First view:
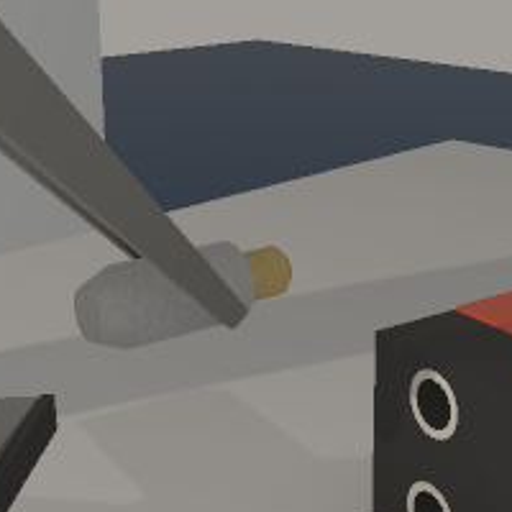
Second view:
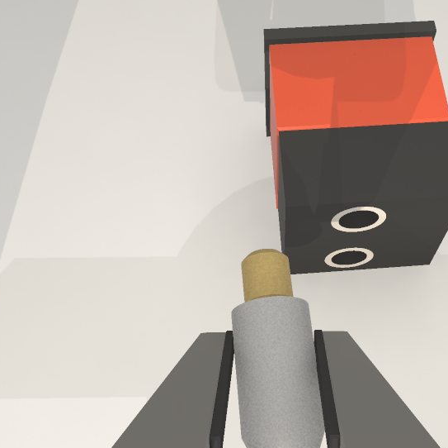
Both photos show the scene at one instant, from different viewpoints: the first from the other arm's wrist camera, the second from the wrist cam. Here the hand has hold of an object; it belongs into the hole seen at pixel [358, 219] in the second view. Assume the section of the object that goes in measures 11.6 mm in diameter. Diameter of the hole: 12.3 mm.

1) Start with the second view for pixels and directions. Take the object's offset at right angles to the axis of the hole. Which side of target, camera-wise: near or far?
Near.
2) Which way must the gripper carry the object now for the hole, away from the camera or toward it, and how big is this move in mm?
Away from the camera, 33 mm.
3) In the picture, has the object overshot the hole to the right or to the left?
It has overshot to the left.
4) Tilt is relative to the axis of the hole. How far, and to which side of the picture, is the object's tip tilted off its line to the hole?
2° to the left
